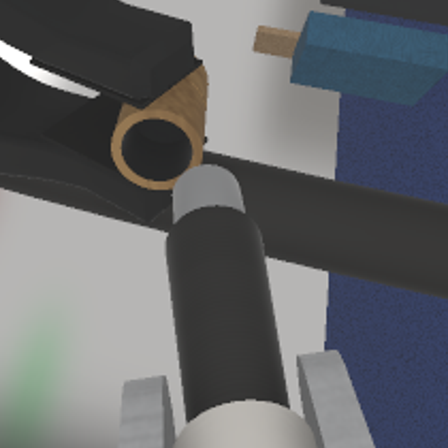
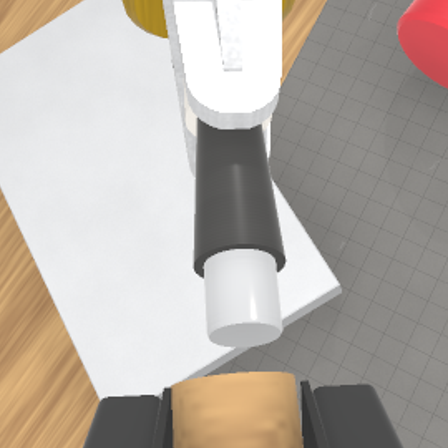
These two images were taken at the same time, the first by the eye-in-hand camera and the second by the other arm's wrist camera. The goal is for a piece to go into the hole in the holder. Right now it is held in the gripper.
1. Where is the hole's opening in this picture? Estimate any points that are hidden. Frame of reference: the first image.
(156,150)
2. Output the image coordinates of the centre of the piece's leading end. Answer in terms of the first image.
(206,192)
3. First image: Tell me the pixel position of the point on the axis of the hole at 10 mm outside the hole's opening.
(148,189)
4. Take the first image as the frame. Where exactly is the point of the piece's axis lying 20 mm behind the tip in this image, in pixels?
(221,300)
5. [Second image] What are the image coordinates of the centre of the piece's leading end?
(245,335)
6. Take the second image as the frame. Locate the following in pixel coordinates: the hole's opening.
(232,382)
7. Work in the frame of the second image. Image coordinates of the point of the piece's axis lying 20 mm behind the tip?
(235,213)
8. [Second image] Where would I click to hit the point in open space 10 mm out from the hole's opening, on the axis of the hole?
(225,305)
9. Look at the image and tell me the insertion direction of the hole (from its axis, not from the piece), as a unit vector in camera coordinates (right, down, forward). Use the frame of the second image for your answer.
[0.09, 0.93, -0.36]
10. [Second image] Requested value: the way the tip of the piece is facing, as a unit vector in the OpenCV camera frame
[0.05, 0.87, -0.49]
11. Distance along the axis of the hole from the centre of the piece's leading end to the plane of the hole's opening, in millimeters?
7.4 mm
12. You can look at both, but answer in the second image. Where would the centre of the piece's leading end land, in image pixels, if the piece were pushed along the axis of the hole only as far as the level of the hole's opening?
(250,389)
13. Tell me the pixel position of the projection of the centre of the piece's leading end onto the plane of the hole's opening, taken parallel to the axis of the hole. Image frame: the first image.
(208,162)
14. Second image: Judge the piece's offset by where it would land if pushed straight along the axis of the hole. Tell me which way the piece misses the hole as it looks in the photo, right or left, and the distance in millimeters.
Right, 2.3 millimeters
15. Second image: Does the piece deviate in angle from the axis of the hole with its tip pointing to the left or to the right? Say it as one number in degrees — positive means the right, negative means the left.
-1
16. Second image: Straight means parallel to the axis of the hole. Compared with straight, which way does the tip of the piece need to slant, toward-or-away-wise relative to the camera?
Away from the camera
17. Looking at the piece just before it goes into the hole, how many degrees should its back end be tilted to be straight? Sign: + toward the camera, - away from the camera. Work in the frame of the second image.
+8°
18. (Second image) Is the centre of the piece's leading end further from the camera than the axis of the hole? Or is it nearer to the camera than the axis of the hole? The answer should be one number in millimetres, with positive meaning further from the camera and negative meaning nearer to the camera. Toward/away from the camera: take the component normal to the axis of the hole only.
+8.6
